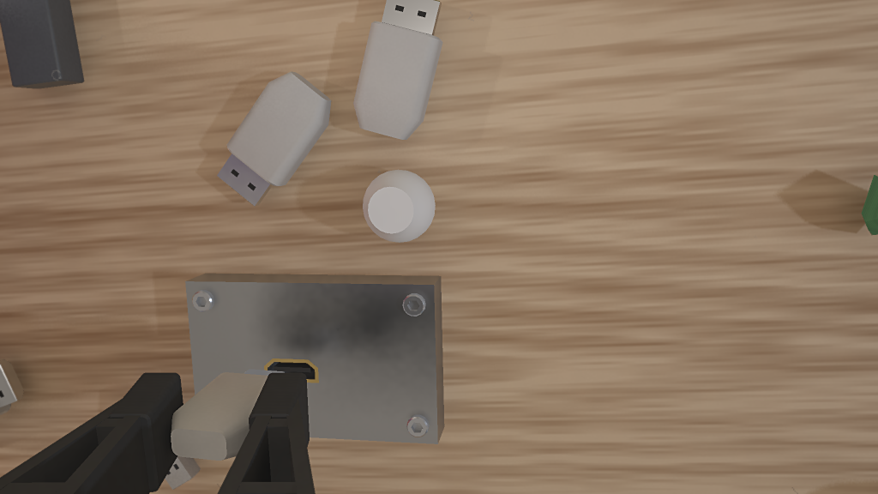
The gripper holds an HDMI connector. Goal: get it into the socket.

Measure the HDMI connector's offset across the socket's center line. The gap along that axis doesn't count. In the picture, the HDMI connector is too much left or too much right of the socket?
Too much left

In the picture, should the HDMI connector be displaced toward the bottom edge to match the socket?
Yes

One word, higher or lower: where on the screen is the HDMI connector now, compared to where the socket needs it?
higher

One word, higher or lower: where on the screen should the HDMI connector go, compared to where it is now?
lower

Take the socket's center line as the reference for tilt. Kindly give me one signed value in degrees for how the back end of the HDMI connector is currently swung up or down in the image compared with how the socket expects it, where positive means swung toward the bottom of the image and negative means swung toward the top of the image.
+2.7°

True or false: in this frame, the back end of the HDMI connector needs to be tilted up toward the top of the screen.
True

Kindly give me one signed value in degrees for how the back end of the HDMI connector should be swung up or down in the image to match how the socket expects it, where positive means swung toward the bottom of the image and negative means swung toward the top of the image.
-2.7°

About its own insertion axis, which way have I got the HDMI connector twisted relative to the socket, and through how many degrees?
Clockwise, through 2.5 degrees.

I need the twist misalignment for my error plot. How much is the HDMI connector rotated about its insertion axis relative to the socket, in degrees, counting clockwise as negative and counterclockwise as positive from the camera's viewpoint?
-2.5°

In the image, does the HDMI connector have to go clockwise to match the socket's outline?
No.
